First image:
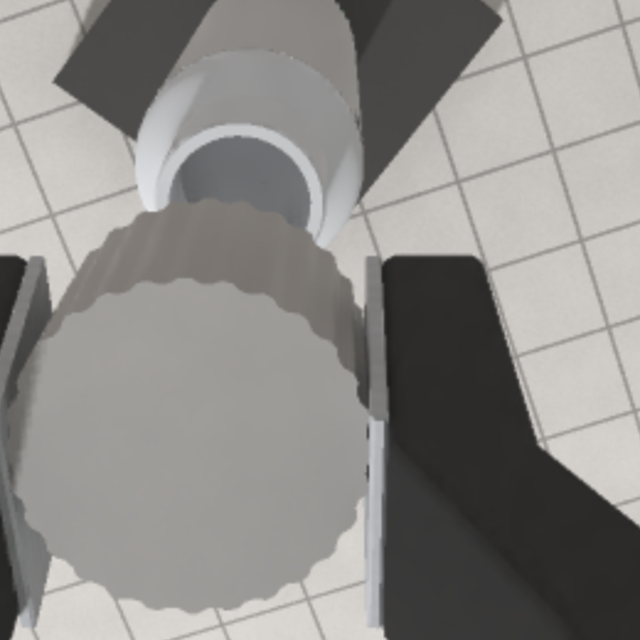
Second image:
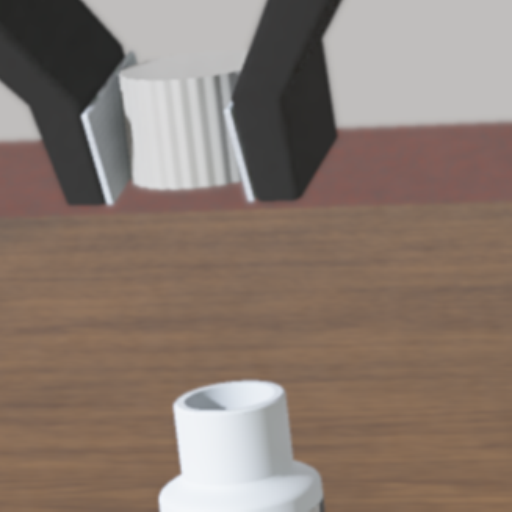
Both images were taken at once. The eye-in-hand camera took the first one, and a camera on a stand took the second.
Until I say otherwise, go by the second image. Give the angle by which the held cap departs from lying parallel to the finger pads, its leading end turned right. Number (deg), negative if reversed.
-0.1

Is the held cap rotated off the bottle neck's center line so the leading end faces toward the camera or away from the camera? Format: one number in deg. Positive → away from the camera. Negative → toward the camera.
0.1

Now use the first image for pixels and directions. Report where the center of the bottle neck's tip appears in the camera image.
[239, 204]

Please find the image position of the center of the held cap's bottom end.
[212, 345]

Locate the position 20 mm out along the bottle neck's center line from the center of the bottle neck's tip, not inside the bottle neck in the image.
[226, 261]

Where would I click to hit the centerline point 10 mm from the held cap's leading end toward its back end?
[201, 395]

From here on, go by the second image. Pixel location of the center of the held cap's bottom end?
[205, 171]

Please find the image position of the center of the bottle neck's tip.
[229, 396]

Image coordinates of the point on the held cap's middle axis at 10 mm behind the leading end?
[199, 117]

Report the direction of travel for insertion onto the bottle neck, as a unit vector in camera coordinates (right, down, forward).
[0.09, 0.98, 0.18]

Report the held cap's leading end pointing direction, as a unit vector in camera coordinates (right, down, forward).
[0.09, 0.98, 0.18]

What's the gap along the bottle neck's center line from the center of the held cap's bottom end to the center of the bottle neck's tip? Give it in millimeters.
42 mm

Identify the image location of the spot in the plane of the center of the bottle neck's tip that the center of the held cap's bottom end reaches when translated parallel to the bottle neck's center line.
[232, 396]

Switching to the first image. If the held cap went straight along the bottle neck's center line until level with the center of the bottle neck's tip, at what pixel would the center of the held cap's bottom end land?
[244, 204]
